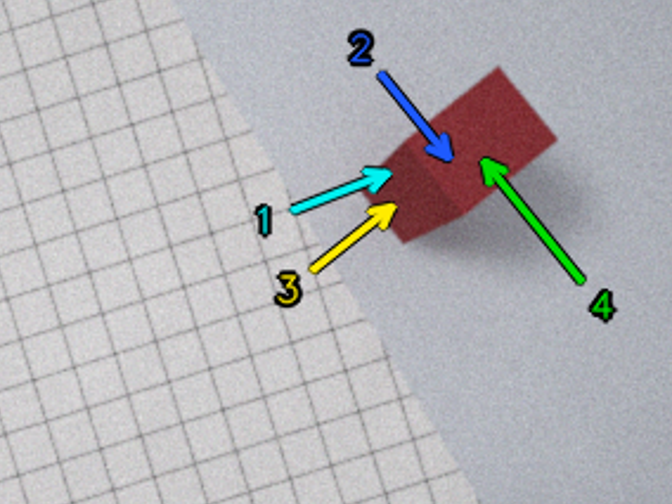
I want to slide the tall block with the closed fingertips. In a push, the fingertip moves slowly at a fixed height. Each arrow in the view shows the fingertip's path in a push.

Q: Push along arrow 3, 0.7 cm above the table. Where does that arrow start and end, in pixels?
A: From [313, 269] to [391, 207]

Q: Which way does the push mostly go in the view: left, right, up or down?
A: right

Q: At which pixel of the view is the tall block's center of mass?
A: [444, 167]

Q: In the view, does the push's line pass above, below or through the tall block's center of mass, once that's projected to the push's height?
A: Through it

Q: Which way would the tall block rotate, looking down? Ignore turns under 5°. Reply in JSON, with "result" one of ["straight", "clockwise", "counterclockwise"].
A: {"result": "straight"}
